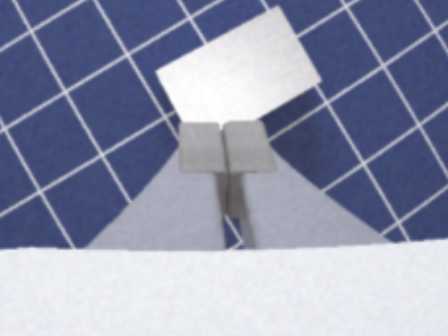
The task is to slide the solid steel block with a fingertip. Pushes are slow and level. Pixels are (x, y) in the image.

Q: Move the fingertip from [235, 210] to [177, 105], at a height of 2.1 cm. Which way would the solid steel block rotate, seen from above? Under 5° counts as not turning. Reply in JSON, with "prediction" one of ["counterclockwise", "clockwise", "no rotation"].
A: {"prediction": "clockwise"}
